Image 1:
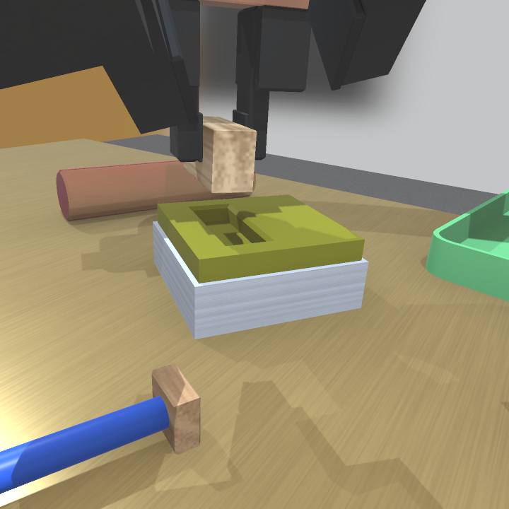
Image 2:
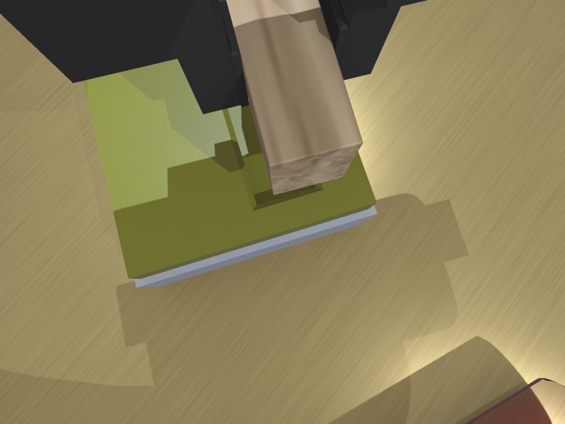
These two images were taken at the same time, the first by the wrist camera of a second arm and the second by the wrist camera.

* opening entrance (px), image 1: (227, 222)
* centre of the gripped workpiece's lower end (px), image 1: (215, 179)
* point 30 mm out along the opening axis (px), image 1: (230, 142)
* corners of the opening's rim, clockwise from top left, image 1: (192, 207), (227, 204), (268, 239), (227, 244)
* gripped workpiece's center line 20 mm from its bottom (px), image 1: (217, 123)
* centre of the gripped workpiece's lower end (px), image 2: (282, 94)
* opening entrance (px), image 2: (261, 118)
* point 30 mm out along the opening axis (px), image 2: (254, 42)
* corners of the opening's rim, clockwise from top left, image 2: (211, 55), (266, 39), (316, 185), (256, 203)
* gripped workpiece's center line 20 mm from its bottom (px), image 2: (280, 32)
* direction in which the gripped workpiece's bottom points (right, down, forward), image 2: [0.02, 0.16, 0.99]
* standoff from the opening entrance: 16 mm
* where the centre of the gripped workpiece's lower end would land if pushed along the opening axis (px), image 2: (281, 126)
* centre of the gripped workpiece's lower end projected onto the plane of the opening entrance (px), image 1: (214, 220)
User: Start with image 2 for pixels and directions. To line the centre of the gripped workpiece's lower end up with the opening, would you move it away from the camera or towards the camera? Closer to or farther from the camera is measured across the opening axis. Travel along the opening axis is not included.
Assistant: away
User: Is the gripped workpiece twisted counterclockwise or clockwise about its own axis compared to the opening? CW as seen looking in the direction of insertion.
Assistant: clockwise
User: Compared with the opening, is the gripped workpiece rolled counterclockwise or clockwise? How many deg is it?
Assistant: clockwise, 2°
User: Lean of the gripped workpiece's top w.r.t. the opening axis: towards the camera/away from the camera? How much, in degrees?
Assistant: towards, 1°
